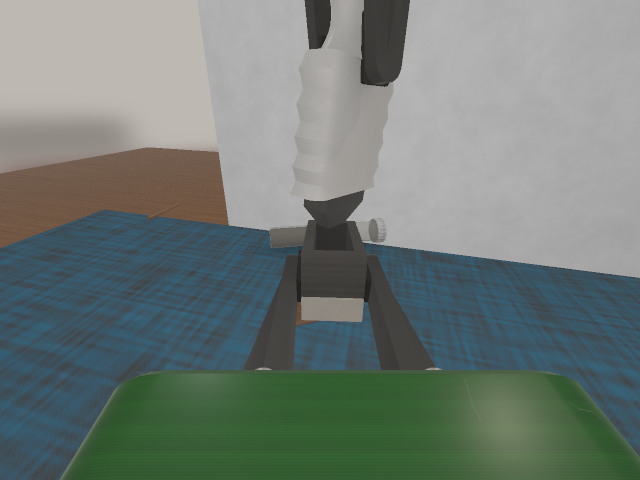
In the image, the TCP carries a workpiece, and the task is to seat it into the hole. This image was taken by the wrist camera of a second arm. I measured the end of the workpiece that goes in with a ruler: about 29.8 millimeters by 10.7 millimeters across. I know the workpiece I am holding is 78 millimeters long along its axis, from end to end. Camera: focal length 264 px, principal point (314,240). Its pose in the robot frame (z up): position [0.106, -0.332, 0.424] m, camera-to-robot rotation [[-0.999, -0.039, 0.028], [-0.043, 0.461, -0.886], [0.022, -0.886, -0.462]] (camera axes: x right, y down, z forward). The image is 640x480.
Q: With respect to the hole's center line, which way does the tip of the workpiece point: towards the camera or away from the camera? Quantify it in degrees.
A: 3 deg away
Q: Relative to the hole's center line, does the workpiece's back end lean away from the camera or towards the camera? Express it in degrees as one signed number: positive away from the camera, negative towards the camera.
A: -3
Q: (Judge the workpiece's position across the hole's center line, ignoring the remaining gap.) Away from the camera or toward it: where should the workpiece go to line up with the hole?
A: Toward it
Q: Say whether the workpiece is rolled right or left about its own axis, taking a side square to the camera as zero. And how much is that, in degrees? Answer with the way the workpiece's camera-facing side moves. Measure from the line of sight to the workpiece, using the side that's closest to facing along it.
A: 30 deg left
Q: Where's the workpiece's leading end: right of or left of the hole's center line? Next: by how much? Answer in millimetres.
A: 0.3 mm left
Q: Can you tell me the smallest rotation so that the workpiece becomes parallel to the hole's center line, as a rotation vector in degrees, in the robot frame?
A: [3, 6, 1]
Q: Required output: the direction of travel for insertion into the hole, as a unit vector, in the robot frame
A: [-0.02, 0.12, -0.99]
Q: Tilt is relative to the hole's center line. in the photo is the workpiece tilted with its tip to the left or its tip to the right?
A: left
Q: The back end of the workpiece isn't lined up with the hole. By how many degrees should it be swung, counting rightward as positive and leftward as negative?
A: -6°
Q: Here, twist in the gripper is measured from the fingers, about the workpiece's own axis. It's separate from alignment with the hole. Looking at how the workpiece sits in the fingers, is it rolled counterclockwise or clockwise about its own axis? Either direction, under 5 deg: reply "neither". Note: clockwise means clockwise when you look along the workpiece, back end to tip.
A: counterclockwise
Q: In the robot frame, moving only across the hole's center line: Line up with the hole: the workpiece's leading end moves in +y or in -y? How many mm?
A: 9.7 mm +y
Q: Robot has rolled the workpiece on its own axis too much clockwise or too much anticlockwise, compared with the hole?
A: clockwise
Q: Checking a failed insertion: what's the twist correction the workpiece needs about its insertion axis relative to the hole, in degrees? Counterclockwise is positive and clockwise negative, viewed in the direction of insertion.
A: 34°
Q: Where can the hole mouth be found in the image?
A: (332,234)
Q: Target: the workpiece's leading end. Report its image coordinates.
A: (332,223)
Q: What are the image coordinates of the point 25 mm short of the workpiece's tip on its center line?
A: (340,164)
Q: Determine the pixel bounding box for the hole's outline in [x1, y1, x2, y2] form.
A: [313, 222, 354, 250]
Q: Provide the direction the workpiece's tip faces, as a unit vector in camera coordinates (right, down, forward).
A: [-0.11, 0.91, 0.40]
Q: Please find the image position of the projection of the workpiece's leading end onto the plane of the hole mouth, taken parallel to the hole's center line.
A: (332,227)
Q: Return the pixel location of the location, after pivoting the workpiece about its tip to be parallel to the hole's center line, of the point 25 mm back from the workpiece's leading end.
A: (334,164)
